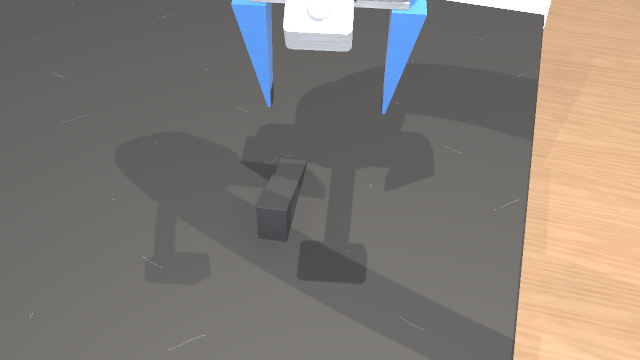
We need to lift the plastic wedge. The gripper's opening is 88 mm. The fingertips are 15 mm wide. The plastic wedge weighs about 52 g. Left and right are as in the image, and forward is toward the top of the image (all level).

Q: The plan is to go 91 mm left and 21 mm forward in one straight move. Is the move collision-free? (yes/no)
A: yes
